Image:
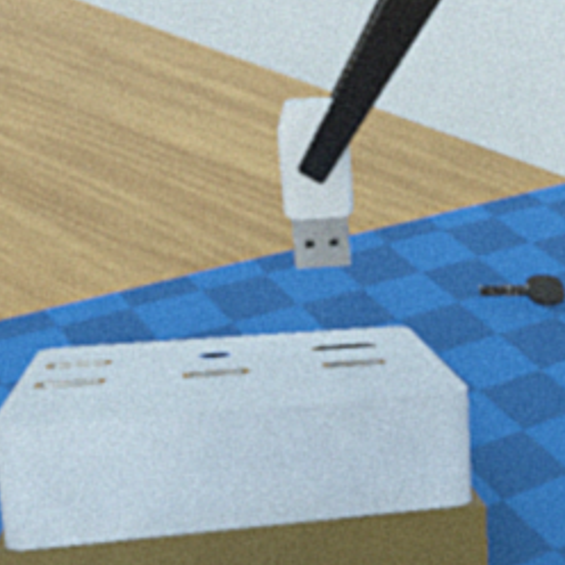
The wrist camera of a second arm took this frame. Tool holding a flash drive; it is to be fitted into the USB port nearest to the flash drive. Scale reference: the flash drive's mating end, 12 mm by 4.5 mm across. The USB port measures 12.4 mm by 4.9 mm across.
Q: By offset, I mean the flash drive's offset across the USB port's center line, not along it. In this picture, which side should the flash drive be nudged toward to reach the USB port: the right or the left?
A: It should be nudged toward the right.
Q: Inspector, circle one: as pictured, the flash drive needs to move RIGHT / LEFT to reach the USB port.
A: Right
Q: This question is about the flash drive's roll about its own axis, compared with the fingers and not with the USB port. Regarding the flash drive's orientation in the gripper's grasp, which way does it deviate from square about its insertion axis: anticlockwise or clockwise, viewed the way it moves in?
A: Anticlockwise
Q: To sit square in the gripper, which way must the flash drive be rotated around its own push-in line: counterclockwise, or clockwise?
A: It must be rotated clockwise, by 7.3 degrees.
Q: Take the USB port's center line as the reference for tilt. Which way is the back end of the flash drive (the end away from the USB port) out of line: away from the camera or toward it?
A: Toward it
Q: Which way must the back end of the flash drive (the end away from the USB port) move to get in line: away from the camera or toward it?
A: Away from the camera
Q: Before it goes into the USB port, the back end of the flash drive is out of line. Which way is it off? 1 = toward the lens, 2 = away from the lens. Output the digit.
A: 1
